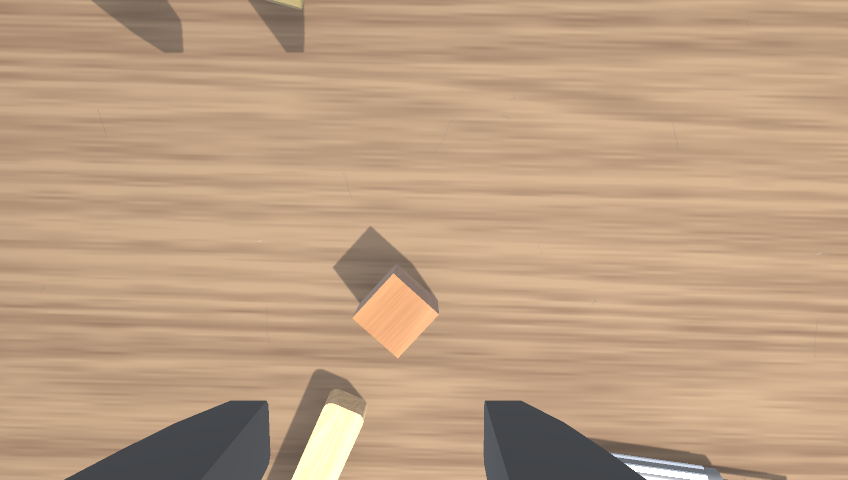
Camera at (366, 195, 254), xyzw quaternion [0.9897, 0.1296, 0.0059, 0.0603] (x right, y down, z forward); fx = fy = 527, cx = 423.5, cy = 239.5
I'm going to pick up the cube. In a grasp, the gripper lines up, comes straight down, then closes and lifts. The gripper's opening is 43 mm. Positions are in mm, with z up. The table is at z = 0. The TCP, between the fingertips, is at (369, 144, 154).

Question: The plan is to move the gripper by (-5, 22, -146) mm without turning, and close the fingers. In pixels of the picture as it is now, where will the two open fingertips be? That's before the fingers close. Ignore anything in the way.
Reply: (361, 234) and (452, 234)

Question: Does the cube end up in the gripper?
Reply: No

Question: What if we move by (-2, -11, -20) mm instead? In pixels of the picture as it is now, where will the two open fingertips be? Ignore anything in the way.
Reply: (275, 431) and (455, 431)

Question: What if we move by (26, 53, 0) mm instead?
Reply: (466, 210) and (692, 209)

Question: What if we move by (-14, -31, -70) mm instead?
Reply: (268, 403) and (395, 403)

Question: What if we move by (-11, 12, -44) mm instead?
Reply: (287, 305) and (441, 305)

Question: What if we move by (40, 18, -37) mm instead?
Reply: (471, 337) and (631, 337)
